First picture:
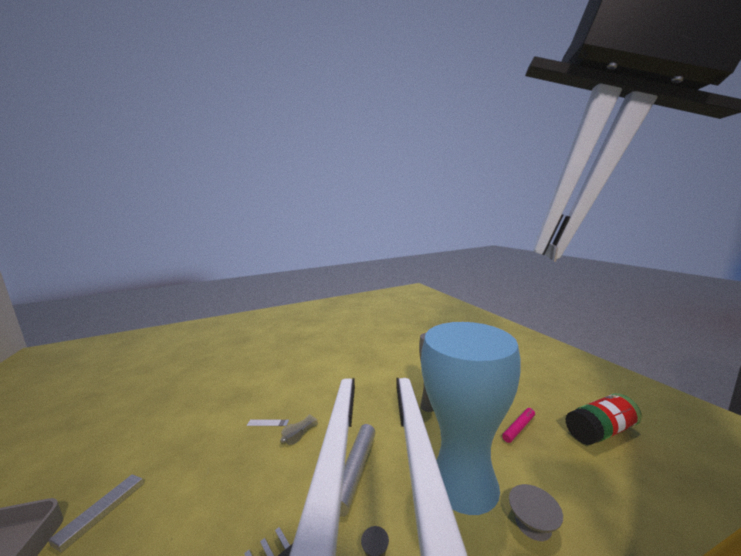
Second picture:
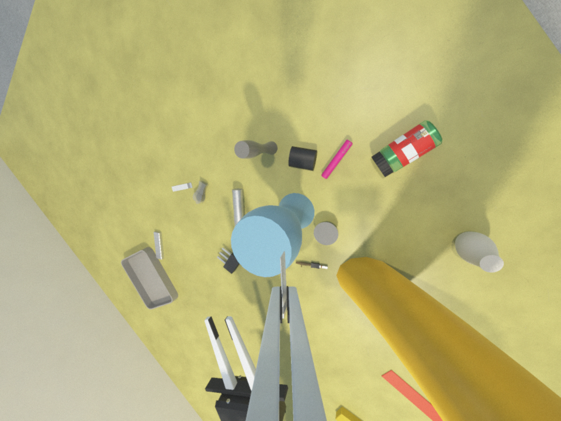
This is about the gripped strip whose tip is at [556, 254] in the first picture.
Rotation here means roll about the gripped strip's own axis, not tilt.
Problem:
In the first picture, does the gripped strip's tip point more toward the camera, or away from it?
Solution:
toward
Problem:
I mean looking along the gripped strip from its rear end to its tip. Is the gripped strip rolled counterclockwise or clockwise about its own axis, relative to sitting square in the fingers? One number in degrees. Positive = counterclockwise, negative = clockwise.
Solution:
-17
